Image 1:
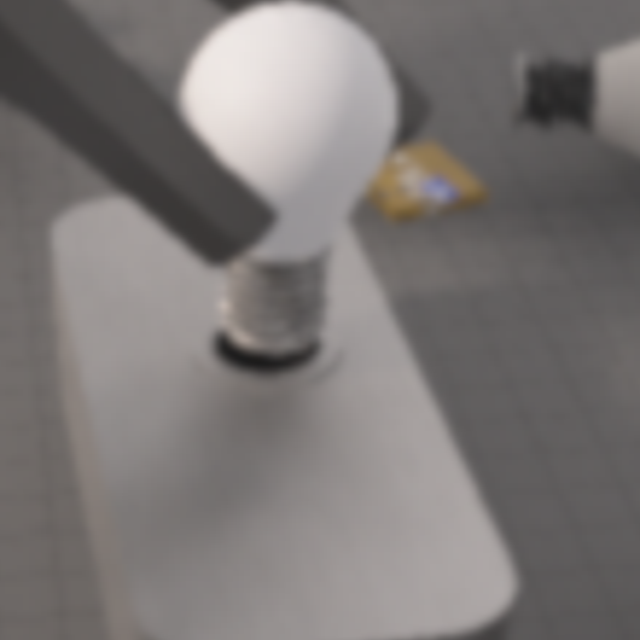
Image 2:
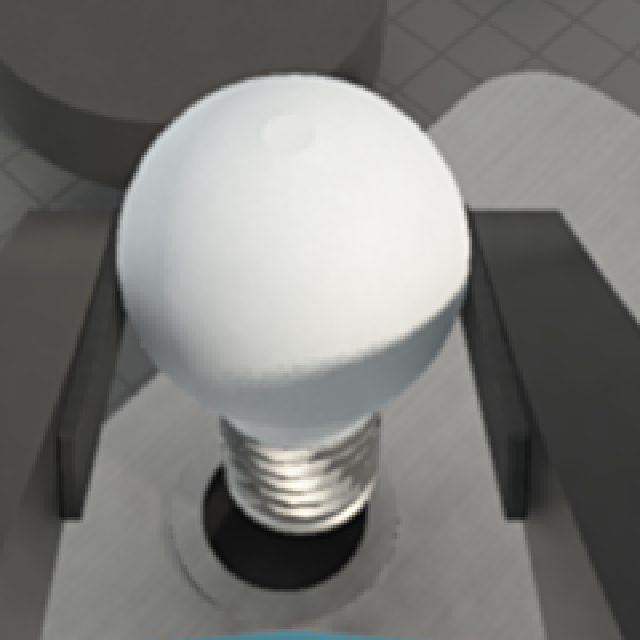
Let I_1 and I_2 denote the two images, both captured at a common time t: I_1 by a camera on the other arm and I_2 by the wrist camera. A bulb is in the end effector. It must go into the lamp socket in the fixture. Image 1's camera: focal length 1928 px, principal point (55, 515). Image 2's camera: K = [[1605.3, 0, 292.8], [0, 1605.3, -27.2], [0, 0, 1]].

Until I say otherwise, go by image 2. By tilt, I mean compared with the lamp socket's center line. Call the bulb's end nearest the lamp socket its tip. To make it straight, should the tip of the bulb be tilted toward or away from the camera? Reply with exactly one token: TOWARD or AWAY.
AWAY
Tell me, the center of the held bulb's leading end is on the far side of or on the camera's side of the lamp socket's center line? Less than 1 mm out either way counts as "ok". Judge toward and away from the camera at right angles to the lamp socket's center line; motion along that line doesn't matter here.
Far side
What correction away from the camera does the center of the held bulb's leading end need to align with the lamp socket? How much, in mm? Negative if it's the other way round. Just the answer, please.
-2
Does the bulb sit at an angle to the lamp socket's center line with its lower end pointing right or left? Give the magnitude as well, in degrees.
1 degree right
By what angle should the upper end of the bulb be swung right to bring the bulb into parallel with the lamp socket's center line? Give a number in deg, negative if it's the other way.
1
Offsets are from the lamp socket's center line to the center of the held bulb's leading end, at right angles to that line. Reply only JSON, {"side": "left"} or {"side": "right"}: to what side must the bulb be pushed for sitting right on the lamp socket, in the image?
{"side": "left"}
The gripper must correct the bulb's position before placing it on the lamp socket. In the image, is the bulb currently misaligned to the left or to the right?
To the right
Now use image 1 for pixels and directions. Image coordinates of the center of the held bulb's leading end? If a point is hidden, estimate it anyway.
(273, 325)
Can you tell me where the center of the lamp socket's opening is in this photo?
(266, 344)
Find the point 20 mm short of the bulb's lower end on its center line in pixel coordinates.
(282, 188)
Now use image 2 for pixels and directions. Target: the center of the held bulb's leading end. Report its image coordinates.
(301, 462)
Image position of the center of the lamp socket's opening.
(284, 510)
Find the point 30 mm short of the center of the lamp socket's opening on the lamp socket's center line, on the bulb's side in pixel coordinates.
(283, 321)
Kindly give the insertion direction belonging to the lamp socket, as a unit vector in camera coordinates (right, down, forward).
[0.00, 0.71, 0.71]
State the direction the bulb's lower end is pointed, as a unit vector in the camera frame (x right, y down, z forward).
[0.02, 0.73, 0.68]
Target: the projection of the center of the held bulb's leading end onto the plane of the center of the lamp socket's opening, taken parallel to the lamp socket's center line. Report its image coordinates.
(301, 487)
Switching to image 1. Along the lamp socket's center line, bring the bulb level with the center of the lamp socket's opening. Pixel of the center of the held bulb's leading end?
(272, 354)
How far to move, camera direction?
2 mm away from the camera.
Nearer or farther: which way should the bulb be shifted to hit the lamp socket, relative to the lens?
Farther
